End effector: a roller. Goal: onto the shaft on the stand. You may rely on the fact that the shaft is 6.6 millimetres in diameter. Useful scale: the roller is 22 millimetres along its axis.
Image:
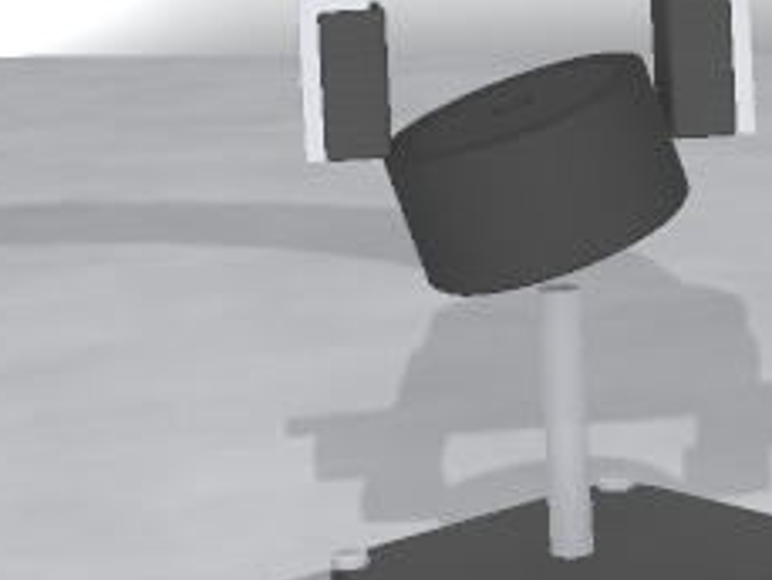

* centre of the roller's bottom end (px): (559, 236)
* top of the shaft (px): (558, 288)
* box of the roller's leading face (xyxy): [429, 178, 690, 298]
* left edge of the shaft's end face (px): (537, 289)
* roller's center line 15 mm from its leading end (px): (526, 146)
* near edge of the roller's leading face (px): (566, 276)
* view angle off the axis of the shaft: 79 degrees
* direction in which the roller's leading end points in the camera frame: [0.34, 0.93, 0.12]
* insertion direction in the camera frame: [0.05, 1.00, 0.01]
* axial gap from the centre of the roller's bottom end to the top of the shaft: 0.84 cm
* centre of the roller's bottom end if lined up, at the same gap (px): (555, 234)
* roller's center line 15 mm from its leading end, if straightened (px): (554, 139)
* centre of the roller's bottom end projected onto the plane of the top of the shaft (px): (562, 290)
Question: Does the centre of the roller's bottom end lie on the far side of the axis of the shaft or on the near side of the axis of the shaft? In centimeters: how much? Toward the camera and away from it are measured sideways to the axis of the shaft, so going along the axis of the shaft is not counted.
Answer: Hard to tell from this view: somewhere between 0.90 cm to the near side and 0.30 cm to the far side. A closer look or another angle would help.
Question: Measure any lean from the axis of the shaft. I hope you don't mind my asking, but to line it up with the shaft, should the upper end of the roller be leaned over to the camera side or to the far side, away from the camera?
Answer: Far side
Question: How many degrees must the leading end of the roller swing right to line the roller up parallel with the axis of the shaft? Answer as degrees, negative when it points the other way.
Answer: -17
